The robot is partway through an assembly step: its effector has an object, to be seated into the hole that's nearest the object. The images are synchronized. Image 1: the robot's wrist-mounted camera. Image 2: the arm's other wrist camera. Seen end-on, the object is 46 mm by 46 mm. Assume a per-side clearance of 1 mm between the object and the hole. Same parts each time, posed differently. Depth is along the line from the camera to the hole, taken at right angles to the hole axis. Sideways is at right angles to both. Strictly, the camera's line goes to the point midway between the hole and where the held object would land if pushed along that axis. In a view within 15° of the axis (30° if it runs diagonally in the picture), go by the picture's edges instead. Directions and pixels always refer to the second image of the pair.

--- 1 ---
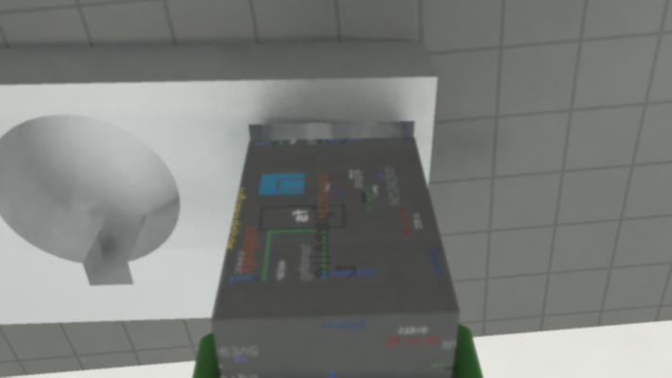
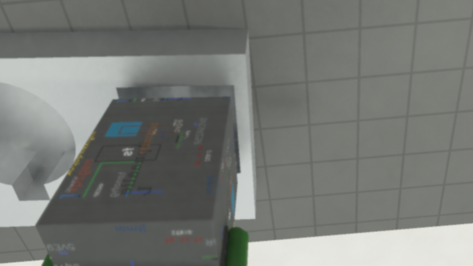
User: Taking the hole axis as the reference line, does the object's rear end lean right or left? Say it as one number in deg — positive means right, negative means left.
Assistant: 0
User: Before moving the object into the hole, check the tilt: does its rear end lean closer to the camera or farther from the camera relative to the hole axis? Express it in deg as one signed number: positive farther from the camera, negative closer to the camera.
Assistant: 0
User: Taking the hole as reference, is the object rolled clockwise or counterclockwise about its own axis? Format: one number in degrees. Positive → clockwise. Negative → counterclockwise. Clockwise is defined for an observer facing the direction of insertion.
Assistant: 0
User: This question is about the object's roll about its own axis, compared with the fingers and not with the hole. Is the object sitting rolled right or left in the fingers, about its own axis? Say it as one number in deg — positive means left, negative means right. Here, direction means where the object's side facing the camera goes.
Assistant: 0
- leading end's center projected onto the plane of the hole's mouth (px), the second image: (183, 133)

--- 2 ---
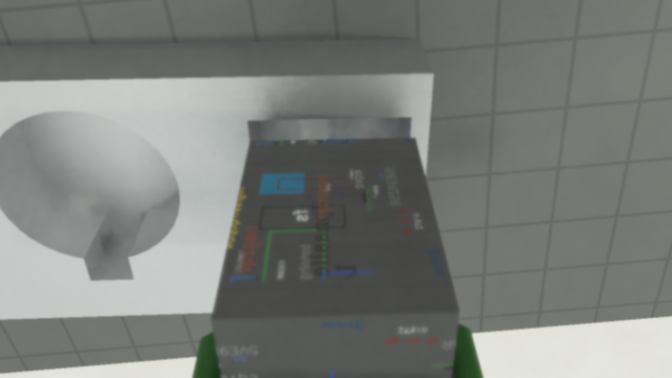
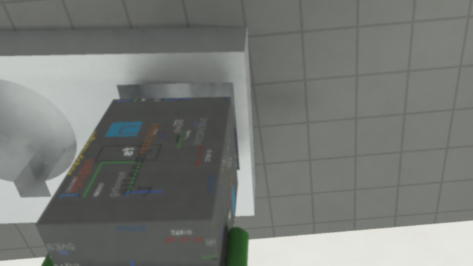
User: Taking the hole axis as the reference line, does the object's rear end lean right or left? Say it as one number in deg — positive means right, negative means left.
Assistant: 0
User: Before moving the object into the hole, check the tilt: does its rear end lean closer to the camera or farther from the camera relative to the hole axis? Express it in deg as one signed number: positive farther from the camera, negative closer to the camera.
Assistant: 0
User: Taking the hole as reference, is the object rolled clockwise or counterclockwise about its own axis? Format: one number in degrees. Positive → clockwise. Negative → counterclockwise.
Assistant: 0
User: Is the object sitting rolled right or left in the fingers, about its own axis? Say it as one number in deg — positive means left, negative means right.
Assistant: 0
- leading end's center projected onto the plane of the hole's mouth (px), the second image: (184, 130)

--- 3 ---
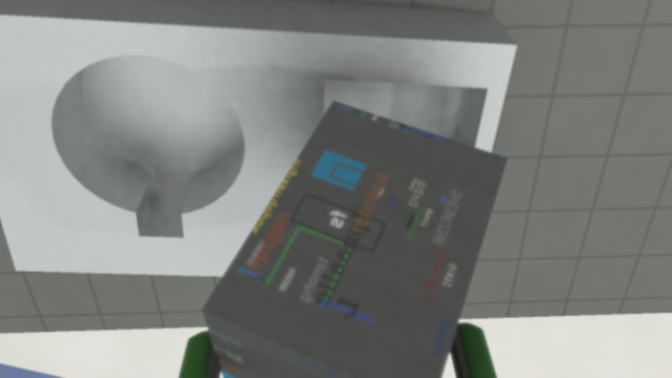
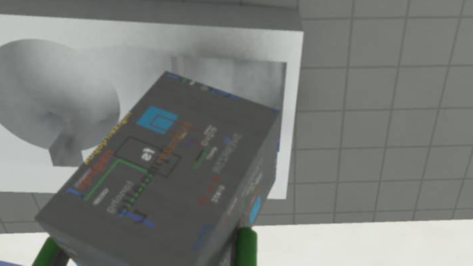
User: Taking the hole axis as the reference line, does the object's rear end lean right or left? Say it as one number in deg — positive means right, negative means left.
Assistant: -21
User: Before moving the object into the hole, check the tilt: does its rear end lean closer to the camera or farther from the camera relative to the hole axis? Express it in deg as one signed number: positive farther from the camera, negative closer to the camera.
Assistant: 20
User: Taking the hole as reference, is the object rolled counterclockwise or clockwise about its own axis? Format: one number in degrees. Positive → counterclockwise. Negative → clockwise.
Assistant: -2
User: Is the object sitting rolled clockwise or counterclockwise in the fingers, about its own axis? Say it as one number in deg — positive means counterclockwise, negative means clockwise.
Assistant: -3
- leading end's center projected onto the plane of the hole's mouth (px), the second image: (229, 102)
